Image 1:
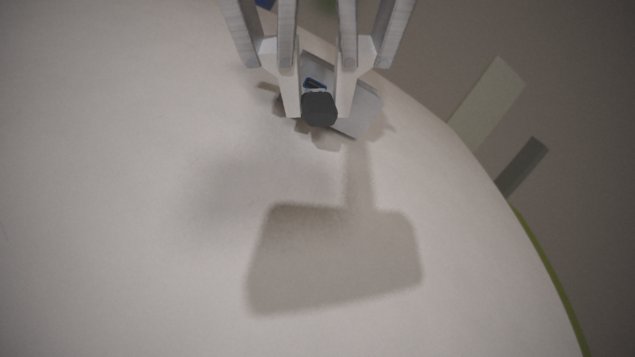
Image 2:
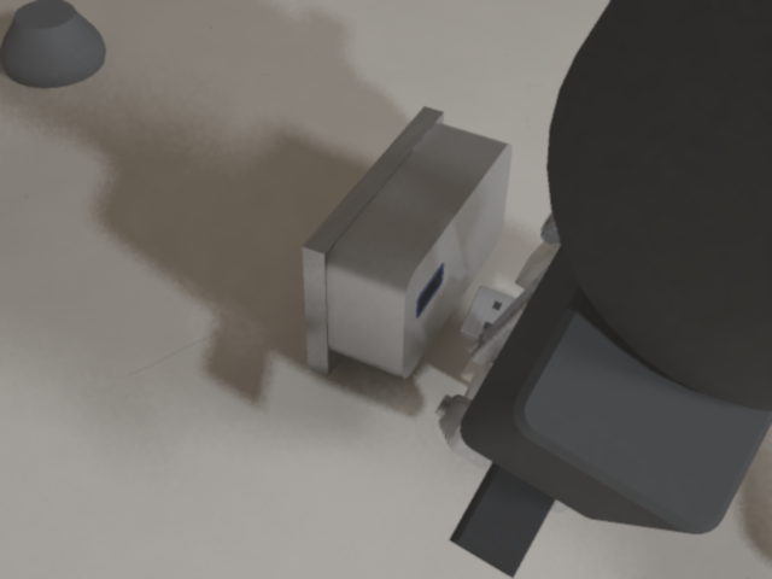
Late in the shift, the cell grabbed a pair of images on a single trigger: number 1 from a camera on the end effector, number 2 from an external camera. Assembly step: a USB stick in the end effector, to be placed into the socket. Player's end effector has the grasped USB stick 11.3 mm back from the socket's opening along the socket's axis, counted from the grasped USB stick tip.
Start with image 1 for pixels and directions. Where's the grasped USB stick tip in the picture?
(314, 91)

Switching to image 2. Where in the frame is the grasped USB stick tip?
(471, 310)

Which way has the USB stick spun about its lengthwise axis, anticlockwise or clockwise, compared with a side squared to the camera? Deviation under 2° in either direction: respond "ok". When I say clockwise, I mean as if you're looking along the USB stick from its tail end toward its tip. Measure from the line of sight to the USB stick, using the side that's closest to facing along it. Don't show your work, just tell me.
clockwise

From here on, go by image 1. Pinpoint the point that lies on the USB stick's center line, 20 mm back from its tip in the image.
(317, 104)

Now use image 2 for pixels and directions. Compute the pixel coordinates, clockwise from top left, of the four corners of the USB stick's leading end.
(480, 284), (483, 290), (462, 335), (459, 330)

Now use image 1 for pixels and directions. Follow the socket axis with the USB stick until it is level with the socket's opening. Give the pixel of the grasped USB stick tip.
(312, 85)

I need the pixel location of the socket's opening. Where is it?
(314, 86)

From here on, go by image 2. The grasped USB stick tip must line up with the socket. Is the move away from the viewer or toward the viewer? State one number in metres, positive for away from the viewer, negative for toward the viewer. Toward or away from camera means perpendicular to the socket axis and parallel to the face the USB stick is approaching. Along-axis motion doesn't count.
0.0007

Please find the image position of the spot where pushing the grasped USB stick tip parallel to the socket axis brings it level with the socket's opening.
(427, 294)

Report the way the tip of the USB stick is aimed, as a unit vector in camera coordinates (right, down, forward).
[-0.87, -0.35, 0.34]

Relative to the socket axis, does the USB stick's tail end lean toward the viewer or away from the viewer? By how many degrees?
toward, 2°

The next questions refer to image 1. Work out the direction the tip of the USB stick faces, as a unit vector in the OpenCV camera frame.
[-0.08, -0.61, 0.79]

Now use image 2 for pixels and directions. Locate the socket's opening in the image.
(430, 290)

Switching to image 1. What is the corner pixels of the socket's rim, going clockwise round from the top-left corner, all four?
(308, 78), (325, 87), (321, 94), (304, 85)

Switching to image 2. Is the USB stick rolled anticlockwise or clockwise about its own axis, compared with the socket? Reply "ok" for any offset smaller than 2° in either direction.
anticlockwise

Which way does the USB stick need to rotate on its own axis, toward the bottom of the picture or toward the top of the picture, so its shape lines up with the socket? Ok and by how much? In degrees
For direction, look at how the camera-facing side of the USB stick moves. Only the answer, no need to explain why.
up, 30°

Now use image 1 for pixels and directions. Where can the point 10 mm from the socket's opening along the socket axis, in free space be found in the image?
(316, 91)

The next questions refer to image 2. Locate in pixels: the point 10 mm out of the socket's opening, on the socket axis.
(468, 304)
